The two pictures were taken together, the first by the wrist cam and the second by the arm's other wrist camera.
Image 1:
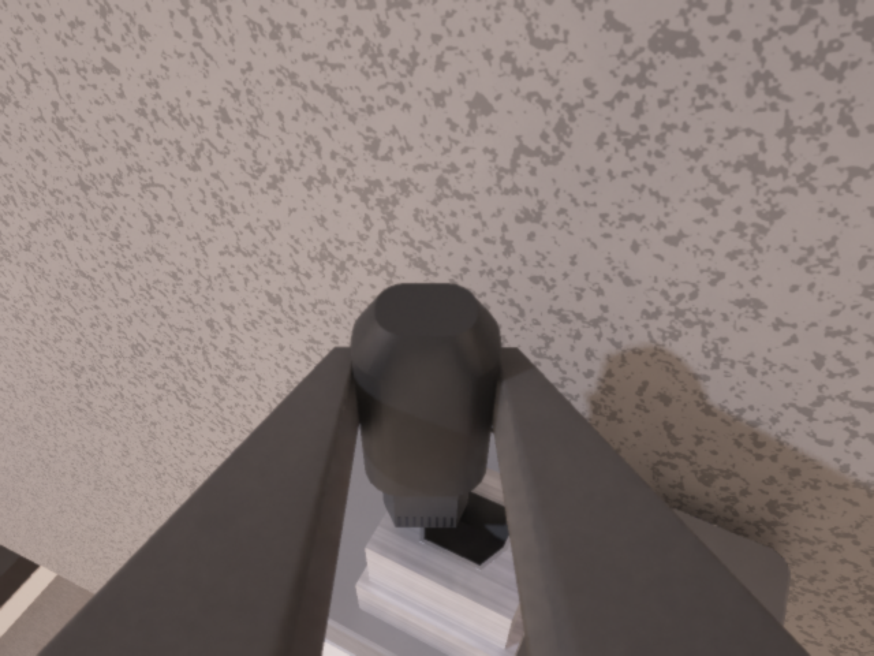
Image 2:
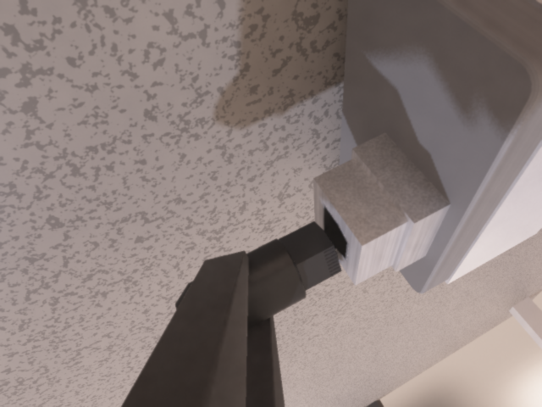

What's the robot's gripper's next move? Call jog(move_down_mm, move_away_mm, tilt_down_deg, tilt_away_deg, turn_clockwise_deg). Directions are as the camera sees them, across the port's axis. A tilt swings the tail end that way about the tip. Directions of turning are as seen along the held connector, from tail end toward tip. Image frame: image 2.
jog(-3.0, -8.2, 0, 0, 27)
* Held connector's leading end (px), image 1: (425,497)
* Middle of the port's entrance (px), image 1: (466,523)
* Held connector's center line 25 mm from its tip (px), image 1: (425,419)
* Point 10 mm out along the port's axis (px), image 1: (468,495)
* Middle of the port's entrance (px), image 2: (335,234)
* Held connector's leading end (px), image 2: (329,248)
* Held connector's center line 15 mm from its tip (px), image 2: (287,269)
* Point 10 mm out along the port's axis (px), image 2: (306,249)
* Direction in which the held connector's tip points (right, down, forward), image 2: [0.89, -0.44, 0.16]
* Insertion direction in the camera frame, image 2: [0.89, -0.44, 0.16]
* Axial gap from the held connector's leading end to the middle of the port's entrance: 2 mm
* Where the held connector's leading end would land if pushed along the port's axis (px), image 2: (333,245)
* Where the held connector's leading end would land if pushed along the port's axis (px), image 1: (425,502)

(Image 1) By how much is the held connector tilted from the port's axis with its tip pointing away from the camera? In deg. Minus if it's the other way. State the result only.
0
